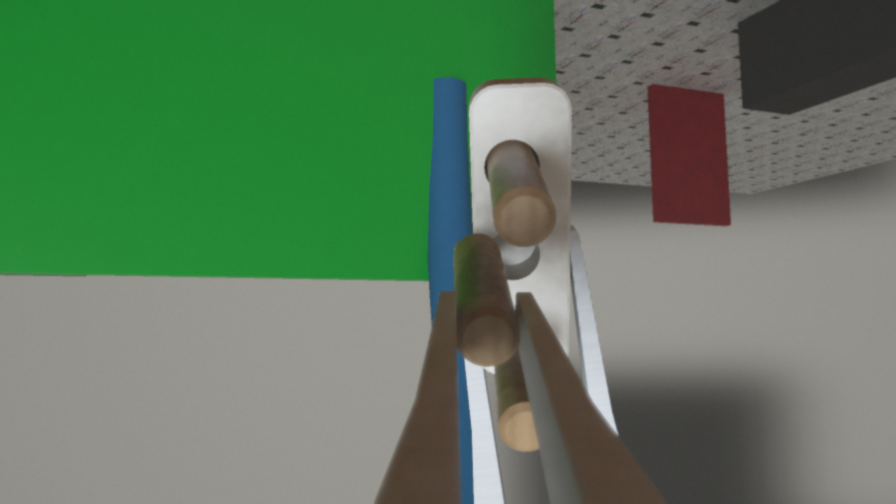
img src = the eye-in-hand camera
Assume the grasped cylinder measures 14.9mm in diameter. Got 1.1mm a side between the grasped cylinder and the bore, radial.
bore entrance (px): (513, 255)
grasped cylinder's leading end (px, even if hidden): (476, 254)
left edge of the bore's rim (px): (486, 258)
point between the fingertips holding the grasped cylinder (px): (485, 309)
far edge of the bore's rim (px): (515, 280)
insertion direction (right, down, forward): [0.03, -0.33, 0.94]
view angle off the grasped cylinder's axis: 16°
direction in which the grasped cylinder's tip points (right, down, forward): [0.00, -0.27, 0.96]
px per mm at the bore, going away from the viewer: 3.0
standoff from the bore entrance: 1 mm
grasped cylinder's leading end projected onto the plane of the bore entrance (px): (476, 254)
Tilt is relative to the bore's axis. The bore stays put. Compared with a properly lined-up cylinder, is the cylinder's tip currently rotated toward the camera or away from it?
The tip is rotated 3° away from the camera.
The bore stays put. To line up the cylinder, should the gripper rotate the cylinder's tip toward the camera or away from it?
Rotate the tip 3° toward the camera.
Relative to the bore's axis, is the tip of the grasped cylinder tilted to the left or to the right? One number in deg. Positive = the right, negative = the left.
-2
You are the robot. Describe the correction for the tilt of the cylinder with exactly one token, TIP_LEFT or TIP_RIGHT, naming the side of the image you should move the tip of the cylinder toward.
TIP_RIGHT
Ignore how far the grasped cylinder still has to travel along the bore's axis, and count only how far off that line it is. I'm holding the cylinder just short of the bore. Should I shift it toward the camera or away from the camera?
I should shift it away from the camera.
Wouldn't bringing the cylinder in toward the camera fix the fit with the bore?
No
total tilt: 4°
